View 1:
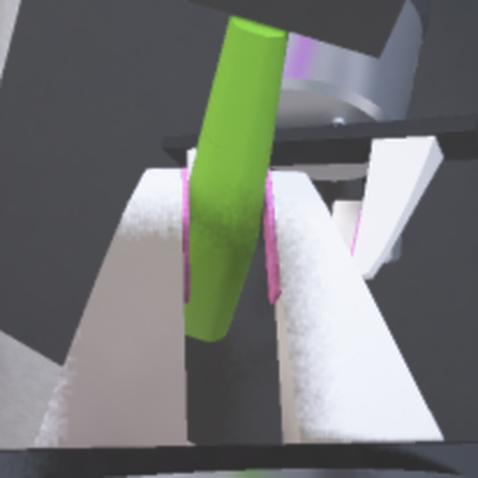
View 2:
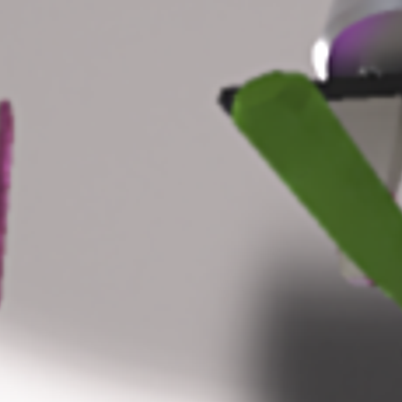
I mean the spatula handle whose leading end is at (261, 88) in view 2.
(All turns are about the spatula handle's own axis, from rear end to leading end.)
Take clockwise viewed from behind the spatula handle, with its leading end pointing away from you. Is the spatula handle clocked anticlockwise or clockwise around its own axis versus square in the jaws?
Clockwise
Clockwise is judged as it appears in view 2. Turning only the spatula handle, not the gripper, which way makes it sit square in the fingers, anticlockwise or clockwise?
Clockwise
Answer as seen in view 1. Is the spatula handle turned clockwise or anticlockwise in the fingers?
Clockwise
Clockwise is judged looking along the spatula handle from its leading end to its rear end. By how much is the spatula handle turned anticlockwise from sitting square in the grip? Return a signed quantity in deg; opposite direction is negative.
20
